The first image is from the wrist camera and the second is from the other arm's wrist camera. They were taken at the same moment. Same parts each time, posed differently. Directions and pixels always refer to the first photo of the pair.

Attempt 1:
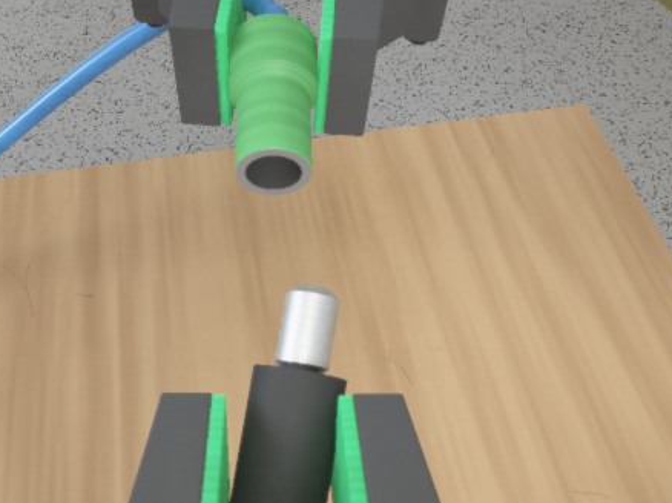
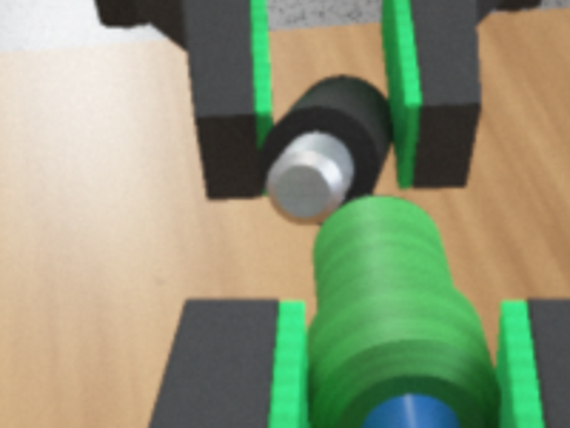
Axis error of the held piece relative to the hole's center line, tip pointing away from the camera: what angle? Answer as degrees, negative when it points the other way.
-14.9
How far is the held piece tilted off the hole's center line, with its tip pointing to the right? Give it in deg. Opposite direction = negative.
10.3
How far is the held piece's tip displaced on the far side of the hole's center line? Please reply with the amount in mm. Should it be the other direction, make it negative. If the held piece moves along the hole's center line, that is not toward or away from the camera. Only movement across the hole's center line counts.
3.7
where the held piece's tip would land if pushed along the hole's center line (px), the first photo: x=312, y=185
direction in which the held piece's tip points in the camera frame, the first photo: [0.17, -0.98, 0.09]

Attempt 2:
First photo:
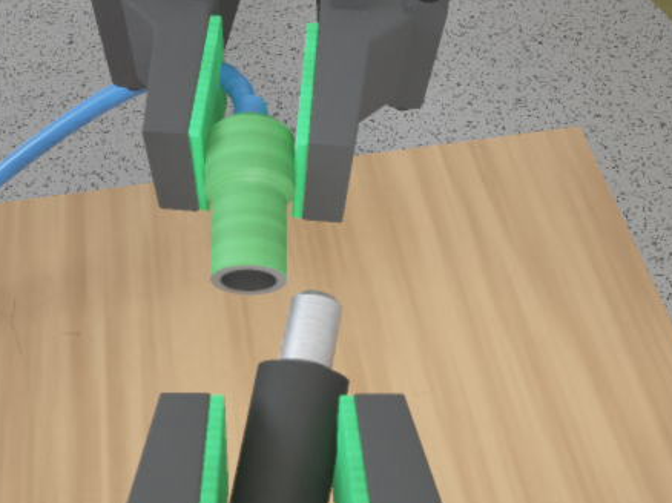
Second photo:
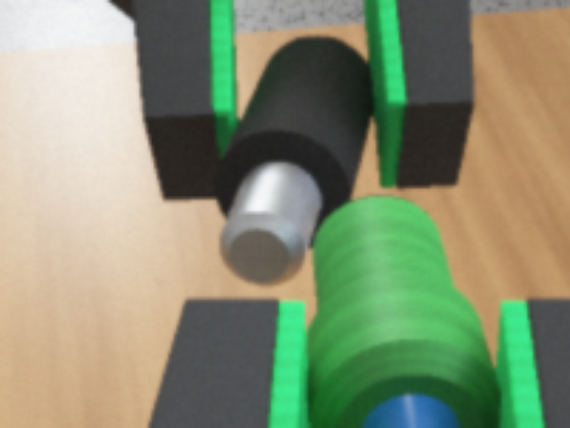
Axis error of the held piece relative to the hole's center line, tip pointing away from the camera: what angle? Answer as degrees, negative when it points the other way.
-0.2
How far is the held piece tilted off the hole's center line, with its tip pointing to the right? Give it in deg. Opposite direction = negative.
11.0
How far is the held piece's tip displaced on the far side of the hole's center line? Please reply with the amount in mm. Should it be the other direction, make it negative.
1.5
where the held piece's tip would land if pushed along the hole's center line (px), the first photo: x=317, y=283
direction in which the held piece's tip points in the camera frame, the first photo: [0.19, -0.94, 0.27]

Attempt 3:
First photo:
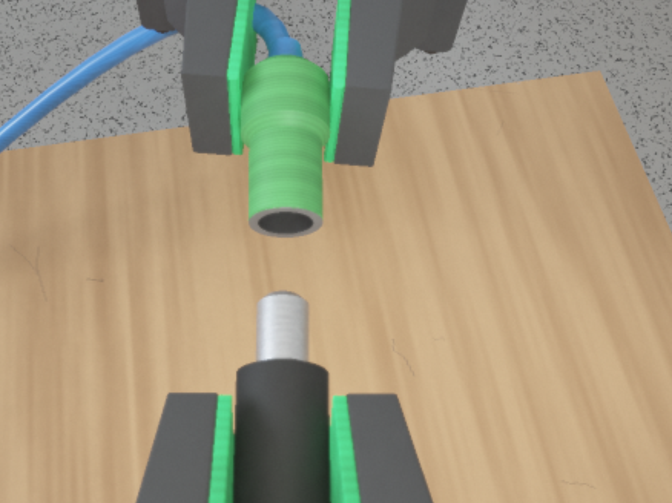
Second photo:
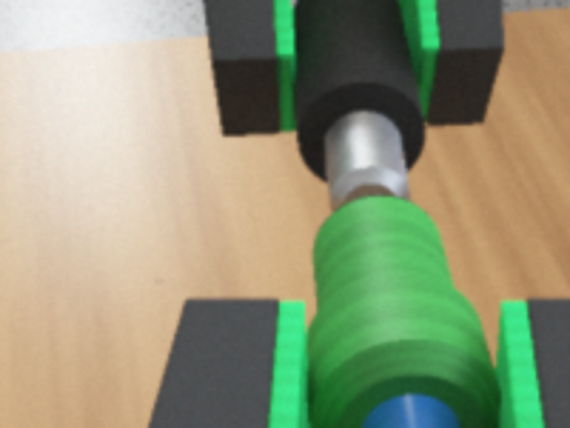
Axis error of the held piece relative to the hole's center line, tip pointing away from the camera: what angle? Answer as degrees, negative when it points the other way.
7.5
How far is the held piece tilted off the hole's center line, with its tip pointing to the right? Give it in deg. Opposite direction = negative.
0.4
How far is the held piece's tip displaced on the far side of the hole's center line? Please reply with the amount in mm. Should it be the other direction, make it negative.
2.0
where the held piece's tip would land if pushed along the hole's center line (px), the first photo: x=282, y=227
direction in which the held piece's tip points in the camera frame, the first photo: [0.01, -0.94, 0.34]

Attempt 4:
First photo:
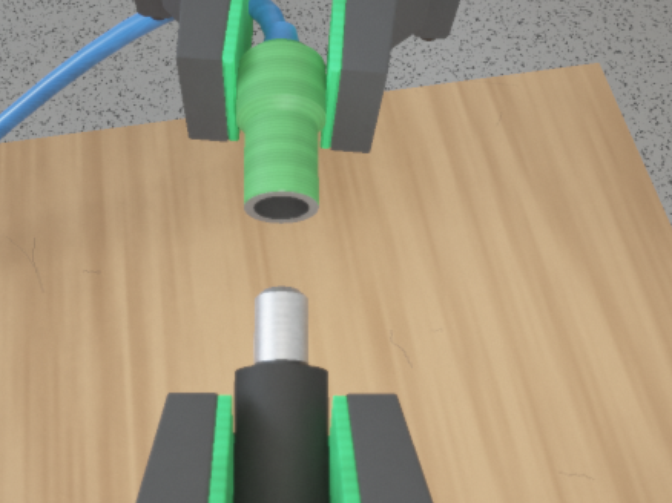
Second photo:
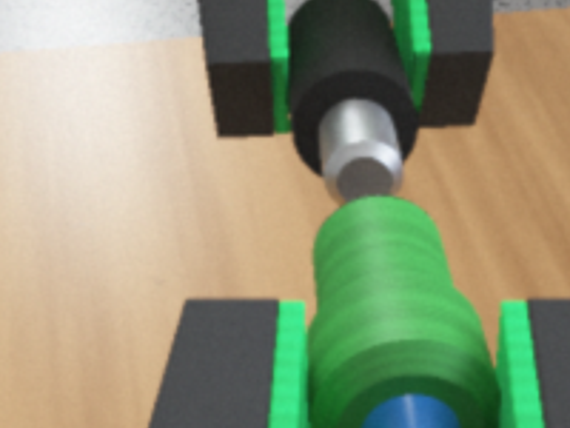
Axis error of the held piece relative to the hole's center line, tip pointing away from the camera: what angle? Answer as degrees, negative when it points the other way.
0.0
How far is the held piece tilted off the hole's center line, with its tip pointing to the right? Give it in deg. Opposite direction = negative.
0.0
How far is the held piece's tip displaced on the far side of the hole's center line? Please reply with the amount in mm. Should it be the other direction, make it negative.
0.0
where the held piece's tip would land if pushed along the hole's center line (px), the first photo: x=281, y=208
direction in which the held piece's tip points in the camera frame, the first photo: [0.00, -0.98, 0.22]

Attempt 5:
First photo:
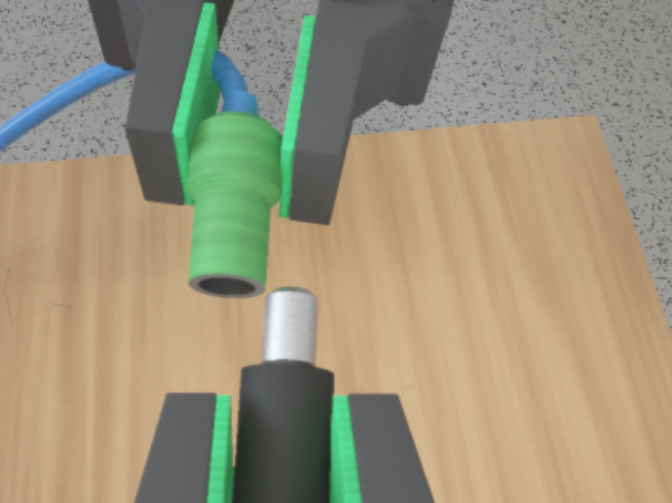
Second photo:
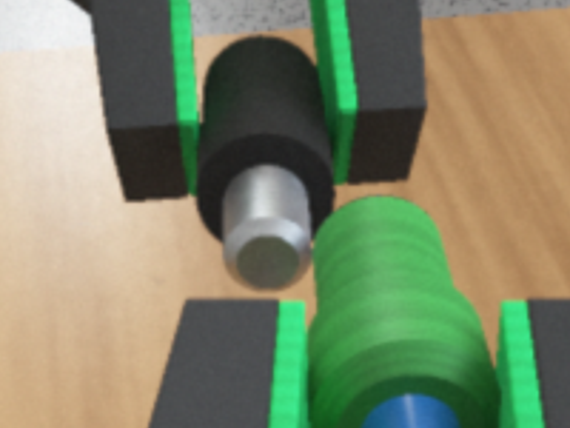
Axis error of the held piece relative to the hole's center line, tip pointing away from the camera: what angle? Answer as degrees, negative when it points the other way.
0.0
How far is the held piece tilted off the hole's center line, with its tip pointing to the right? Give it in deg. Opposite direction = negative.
0.0
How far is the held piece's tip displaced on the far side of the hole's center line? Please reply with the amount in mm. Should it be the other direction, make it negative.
0.2
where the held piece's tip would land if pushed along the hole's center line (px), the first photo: x=292, y=291
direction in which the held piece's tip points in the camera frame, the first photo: [0.06, -0.98, 0.21]
